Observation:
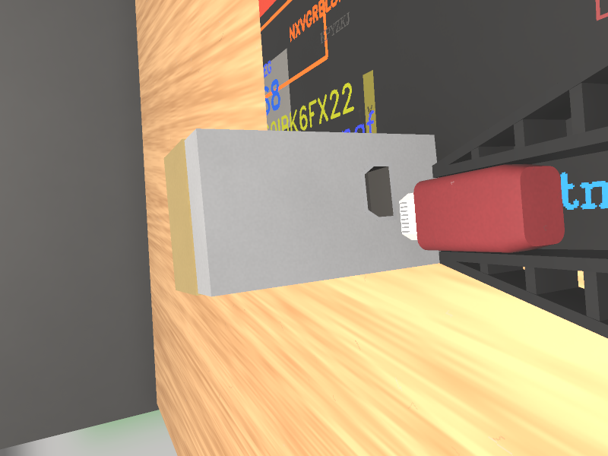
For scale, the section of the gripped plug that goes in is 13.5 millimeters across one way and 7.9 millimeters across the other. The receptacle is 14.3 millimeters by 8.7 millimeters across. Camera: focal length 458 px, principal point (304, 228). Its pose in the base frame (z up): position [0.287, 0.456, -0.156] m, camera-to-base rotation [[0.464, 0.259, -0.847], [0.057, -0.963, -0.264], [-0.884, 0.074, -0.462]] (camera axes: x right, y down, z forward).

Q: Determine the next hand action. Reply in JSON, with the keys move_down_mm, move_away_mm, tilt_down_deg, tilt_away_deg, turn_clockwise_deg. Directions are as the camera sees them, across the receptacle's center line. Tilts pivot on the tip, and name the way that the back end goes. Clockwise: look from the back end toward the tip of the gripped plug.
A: {"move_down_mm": -8.7, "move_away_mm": -9.7, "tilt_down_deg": -1, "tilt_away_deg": 6, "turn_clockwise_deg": 0}
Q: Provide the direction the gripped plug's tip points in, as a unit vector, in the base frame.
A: [-0.95, -0.29, -0.10]
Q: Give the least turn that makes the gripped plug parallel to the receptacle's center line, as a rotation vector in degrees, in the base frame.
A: [-2, 5, 2]
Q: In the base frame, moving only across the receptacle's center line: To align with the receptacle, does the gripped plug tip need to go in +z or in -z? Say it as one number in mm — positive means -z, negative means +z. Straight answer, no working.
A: -10.4
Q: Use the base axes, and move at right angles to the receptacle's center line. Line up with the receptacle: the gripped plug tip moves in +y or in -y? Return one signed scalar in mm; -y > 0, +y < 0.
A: -7.4
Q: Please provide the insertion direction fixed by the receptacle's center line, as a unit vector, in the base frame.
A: [-0.95, -0.32, 0.00]
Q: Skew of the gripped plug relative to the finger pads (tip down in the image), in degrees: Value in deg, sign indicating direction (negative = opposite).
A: 0
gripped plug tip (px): (411, 216)
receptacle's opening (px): (378, 191)
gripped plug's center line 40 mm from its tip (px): (523, 207)
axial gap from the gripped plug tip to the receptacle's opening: 0.7 mm
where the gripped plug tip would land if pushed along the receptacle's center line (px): (410, 216)
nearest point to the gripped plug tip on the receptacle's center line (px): (380, 191)
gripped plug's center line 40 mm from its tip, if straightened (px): (536, 200)
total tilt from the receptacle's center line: 6°
